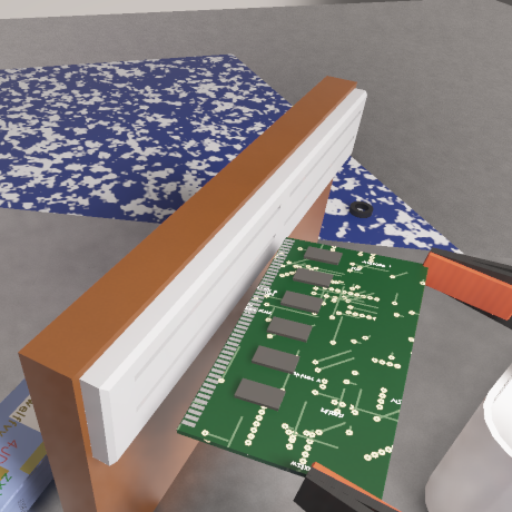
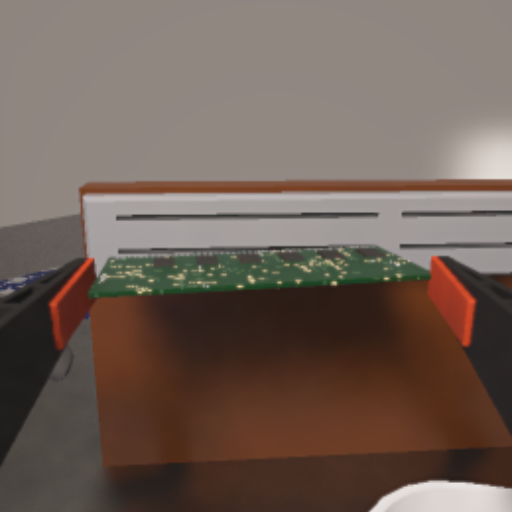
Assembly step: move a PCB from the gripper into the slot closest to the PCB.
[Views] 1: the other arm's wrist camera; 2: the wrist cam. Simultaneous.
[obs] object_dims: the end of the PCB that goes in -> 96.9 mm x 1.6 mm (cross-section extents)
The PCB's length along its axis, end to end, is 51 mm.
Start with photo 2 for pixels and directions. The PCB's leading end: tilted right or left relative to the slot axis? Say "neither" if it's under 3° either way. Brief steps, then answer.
Leading end at [247, 253]
50 mm back along its center line: [270, 284]
If it were straight, that would be at [255, 300]
The difference has a component of 15.3 px right
At about 3.6 px/mm, that's 15.3 / 3.6 = 4.2 mm
Its back end leans asin(4.2 / 50) = 5° that way, so its leading end points left
Final answer: Left
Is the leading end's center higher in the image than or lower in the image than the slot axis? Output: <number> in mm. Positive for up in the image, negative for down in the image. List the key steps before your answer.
Leading end at [247, 253], slot at [250, 249]
Gap along the axis ≈ 8.8 mm
Pushed straight in, it lands at [246, 247]
Its miss has a component of 2.5 px up in the image
Scale that way ≈ 2.57 px/mm
Offset = 2.5 / 2.57 = 1.0 mm
Final answer: 1.0
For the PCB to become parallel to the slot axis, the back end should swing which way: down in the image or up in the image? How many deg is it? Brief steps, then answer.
Leading end at [247, 253]
50 mm back along its center line: [270, 284]
If it were straight, that would be at [255, 300]
The difference has a component of 14.5 px up in the image
At about 3.42 px/mm, that's 14.5 / 3.42 = 4.2 mm
Its back end leans asin(4.2 / 50) = 5° that way, so its leading end points down in the image
Final answer: Down, 5°
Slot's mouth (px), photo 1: [218, 307]
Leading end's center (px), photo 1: [241, 316]
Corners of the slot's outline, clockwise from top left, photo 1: [273, 235], [272, 240], [140, 407], [140, 402]
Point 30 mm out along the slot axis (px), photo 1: [304, 340]
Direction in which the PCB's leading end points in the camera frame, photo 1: [-0.91, -0.25, 0.33]
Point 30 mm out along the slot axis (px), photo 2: [254, 272]
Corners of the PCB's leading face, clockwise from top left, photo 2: [116, 256], [369, 245], [369, 249], [116, 261]
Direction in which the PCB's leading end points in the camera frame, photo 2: [-0.17, -0.18, 0.97]
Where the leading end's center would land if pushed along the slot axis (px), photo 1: [216, 307]
